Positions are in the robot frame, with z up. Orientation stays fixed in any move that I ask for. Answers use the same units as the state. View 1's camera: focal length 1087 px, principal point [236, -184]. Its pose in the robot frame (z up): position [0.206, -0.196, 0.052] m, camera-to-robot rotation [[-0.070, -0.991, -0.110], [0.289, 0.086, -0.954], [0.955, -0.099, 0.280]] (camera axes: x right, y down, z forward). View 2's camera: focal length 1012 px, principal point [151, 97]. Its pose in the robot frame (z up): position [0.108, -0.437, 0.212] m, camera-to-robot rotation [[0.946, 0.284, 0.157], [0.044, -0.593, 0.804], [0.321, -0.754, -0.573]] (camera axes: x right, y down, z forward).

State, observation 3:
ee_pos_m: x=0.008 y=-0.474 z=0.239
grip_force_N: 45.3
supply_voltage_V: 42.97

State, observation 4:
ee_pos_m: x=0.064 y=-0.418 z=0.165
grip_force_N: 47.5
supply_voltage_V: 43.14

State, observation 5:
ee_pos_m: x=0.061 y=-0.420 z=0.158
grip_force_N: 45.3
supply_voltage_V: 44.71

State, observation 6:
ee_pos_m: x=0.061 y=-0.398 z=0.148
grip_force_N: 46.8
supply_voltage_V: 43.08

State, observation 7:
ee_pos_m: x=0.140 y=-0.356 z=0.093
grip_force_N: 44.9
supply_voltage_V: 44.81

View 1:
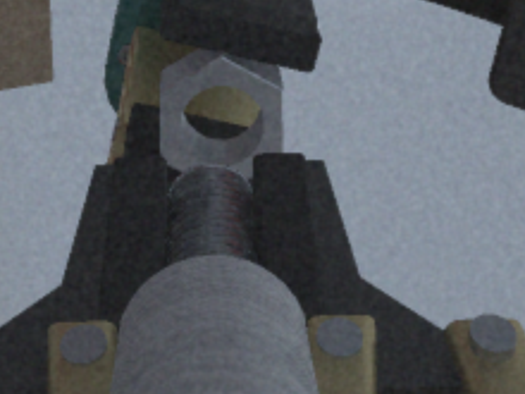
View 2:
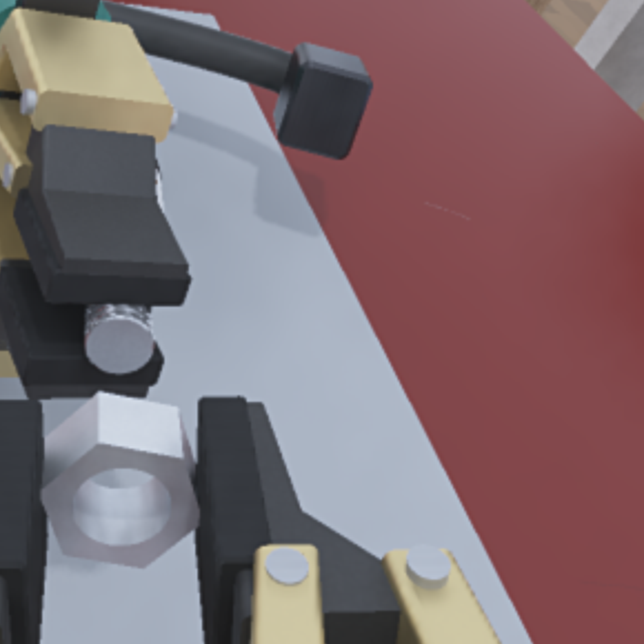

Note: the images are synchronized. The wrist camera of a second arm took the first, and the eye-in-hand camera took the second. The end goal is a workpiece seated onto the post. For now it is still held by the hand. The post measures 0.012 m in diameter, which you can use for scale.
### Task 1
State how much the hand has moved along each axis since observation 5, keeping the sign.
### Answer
x=0.079 y=0.064 z=-0.065
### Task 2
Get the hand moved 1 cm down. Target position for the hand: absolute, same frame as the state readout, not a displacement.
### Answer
x=0.140 y=-0.356 z=0.083
